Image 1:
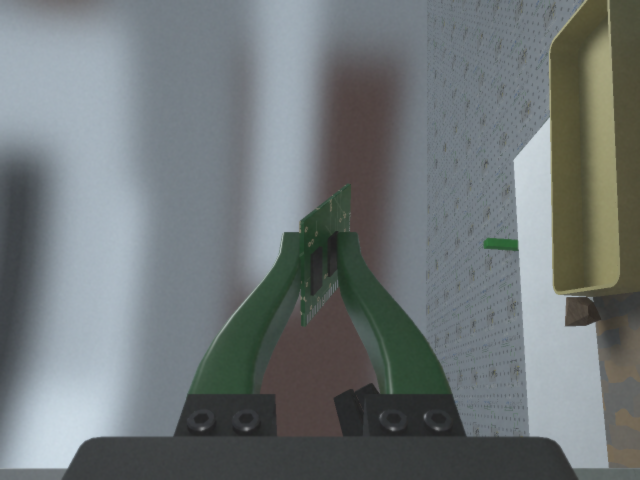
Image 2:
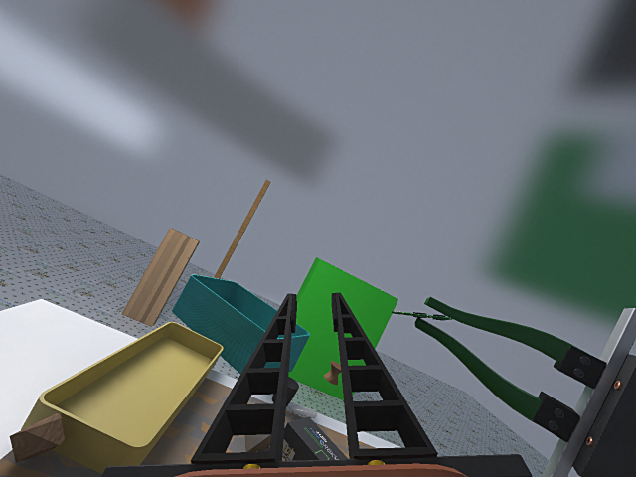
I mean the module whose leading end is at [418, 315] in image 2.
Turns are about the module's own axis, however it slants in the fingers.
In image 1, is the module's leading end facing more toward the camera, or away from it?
away
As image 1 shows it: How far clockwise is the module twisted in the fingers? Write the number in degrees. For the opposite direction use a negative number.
24
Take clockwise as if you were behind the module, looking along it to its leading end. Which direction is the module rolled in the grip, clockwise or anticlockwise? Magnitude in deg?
24 degrees clockwise
